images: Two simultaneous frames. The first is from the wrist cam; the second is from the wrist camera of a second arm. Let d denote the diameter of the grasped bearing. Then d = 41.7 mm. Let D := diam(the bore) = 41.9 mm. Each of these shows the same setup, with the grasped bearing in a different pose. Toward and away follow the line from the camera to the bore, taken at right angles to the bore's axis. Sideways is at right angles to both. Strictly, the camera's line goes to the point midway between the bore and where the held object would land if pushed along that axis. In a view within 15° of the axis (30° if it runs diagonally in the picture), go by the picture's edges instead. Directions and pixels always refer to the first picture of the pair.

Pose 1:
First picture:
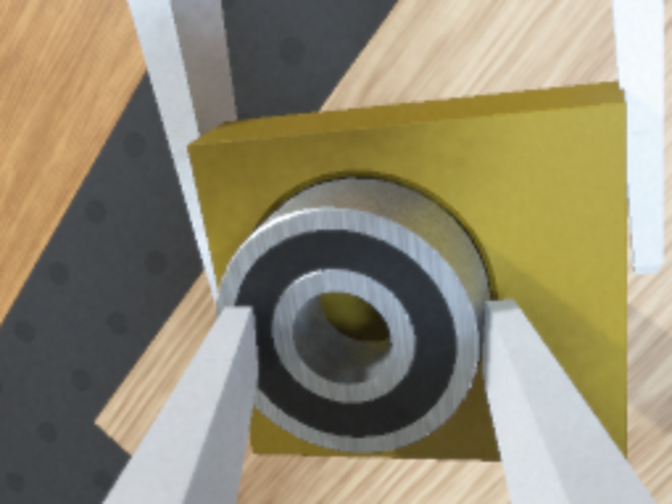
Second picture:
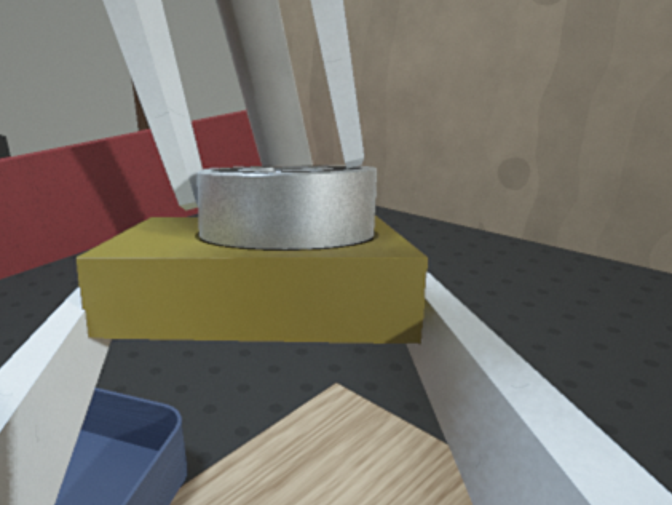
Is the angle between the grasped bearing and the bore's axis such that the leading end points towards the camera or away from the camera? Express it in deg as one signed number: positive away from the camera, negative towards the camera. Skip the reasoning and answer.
0

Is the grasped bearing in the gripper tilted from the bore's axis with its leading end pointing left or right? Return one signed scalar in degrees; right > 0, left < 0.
0
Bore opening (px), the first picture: (364, 299)
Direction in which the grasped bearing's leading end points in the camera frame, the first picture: [0.28, -0.45, 0.85]

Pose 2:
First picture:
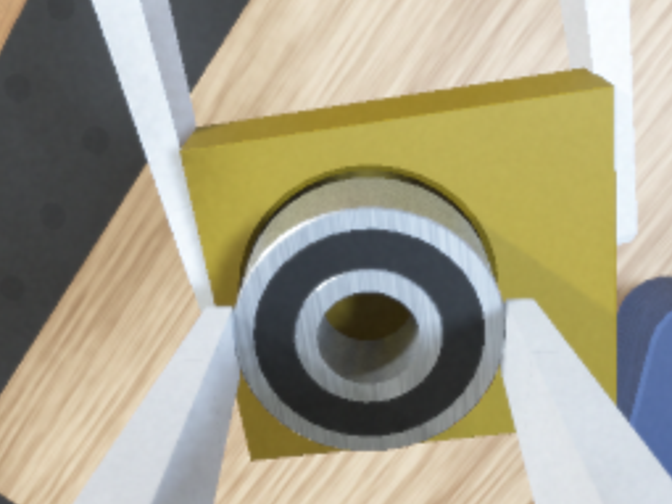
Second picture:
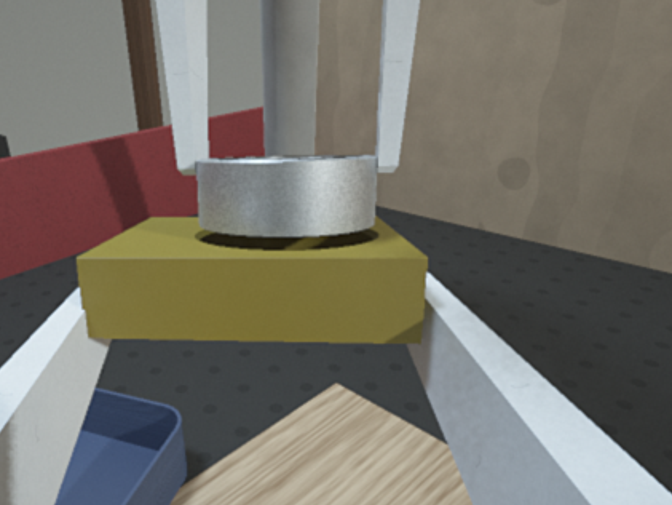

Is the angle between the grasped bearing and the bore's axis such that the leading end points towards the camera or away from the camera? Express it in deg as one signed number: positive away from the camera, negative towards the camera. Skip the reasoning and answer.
0

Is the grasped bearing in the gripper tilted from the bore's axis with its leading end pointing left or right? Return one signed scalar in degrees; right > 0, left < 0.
0

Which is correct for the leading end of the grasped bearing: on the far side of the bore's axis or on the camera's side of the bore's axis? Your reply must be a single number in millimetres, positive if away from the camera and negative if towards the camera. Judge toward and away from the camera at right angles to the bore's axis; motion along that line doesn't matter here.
0.0
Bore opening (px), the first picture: (367, 292)
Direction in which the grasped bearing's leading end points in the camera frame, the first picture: [0.05, -0.46, 0.89]
